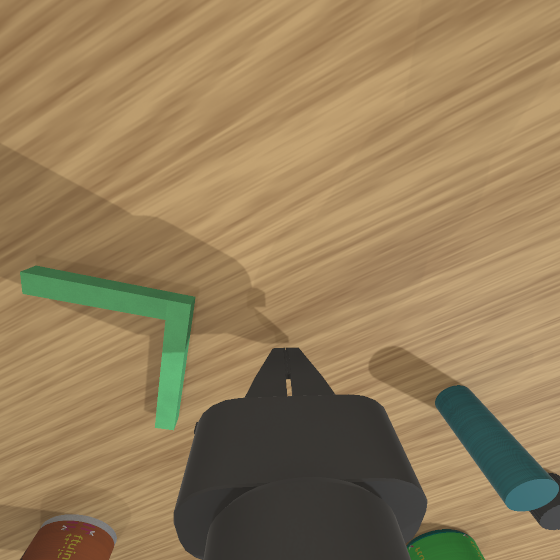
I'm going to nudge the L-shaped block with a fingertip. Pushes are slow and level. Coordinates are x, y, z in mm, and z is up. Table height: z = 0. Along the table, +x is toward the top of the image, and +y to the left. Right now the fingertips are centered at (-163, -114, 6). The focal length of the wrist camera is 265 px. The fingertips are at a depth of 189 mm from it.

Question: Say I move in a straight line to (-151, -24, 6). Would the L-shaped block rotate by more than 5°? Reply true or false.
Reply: false

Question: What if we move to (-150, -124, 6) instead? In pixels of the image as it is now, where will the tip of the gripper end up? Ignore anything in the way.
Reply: (301, 333)

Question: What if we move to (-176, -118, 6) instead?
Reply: (291, 364)

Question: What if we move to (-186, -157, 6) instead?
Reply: (343, 373)
